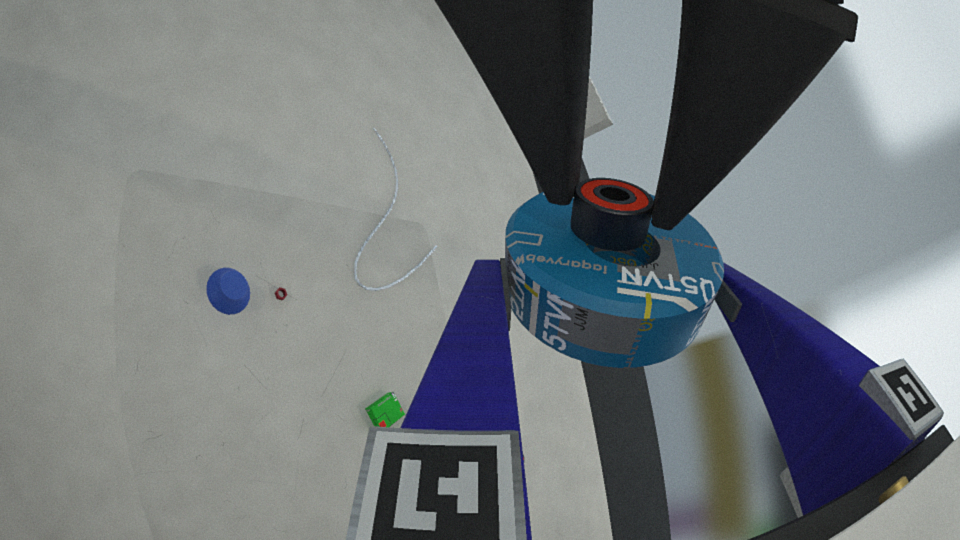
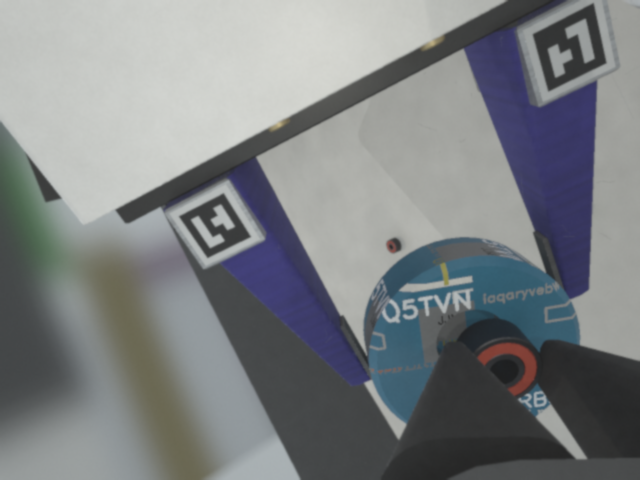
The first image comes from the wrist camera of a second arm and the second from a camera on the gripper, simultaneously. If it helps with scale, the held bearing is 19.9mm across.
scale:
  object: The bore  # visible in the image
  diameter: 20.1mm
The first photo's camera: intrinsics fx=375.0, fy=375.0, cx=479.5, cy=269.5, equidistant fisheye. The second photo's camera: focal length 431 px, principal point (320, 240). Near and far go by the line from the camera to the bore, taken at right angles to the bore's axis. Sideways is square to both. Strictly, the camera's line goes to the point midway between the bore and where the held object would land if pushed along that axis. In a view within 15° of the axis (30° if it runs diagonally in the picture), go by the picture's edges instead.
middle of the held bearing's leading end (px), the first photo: (608, 228)
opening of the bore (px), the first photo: (622, 241)
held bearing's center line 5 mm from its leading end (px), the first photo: (611, 211)
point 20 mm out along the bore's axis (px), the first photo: (637, 168)
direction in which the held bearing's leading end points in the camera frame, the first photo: [0.02, 0.79, 0.61]
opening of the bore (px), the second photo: (472, 342)
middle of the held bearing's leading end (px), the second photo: (489, 350)
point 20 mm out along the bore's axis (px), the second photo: (500, 386)
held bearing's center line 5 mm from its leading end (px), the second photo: (496, 360)
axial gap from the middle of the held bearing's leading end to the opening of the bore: 2 mm
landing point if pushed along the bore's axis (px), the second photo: (487, 346)
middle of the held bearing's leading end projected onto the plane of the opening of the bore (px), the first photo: (607, 234)

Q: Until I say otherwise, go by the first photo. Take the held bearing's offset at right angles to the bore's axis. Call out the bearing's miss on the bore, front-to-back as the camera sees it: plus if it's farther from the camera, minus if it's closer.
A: +2 mm

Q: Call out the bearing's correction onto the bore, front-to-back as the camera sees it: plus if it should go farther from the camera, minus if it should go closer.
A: -2 mm

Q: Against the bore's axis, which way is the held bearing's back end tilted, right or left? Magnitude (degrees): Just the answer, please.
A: 0°

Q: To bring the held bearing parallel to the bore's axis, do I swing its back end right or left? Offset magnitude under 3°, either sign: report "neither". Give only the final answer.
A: neither

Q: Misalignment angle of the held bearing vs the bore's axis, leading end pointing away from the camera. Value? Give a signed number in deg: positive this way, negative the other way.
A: -1

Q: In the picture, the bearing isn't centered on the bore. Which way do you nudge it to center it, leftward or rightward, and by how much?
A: Rightward, 4 mm
